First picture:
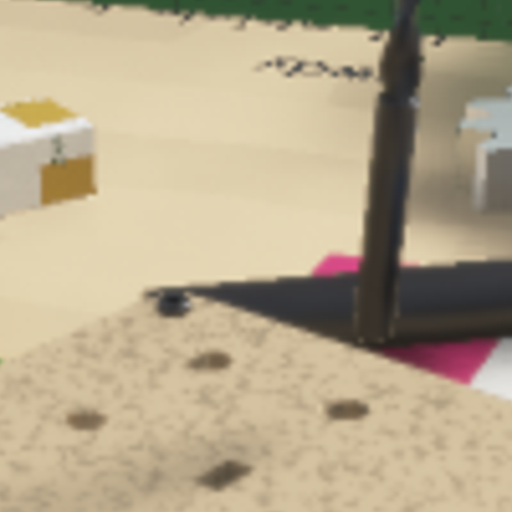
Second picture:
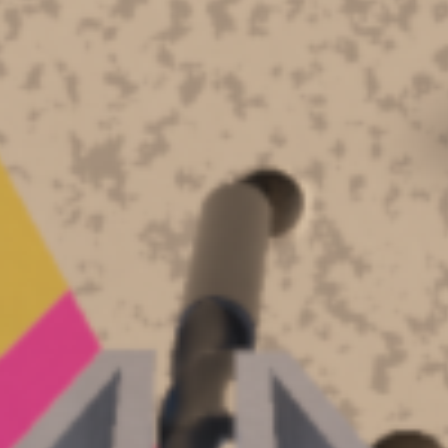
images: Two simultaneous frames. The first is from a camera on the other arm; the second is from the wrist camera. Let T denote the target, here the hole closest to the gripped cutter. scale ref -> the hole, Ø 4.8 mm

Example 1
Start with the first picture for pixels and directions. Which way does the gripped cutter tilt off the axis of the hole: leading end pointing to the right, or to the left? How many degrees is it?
3° left
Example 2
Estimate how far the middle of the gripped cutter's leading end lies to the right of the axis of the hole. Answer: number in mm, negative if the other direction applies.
3
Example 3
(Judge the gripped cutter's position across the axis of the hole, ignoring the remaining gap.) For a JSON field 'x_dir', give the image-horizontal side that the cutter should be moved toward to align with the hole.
left
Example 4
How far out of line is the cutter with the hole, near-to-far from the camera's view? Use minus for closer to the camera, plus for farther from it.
-1 mm
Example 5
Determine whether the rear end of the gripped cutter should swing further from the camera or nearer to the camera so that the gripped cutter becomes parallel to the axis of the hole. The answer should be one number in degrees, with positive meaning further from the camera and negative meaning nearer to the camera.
1
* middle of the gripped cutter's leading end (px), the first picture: (372, 336)
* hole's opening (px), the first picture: (344, 409)
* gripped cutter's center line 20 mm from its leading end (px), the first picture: (390, 163)
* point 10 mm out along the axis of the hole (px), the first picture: (347, 328)
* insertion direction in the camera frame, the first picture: [0.04, 0.83, 0.56]
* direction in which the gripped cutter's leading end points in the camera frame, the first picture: [0.00, 0.82, 0.57]
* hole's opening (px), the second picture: (268, 205)
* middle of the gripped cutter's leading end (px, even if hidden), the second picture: (235, 215)
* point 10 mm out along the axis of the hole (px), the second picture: (268, 249)
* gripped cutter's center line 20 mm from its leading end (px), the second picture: (221, 301)
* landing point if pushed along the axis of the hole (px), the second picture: (236, 174)
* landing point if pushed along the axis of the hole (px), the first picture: (368, 413)
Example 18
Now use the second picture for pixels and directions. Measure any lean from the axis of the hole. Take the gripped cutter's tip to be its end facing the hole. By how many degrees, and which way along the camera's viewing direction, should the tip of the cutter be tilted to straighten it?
2° toward the camera
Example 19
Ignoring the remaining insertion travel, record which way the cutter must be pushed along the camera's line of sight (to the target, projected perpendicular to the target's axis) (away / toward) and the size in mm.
Away, 2 mm
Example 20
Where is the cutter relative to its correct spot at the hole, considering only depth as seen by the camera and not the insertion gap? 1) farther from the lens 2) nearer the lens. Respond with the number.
2
